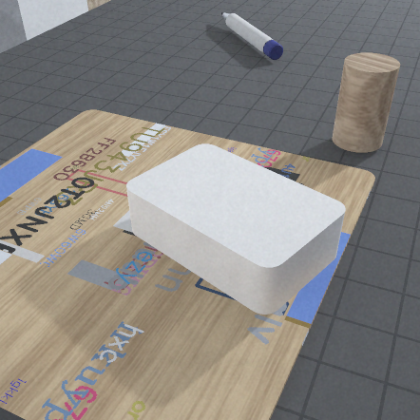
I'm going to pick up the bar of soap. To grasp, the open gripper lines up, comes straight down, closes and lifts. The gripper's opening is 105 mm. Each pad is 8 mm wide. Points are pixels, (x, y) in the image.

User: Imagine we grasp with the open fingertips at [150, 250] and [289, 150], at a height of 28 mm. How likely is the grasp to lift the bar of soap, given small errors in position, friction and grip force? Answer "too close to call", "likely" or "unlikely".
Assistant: too close to call
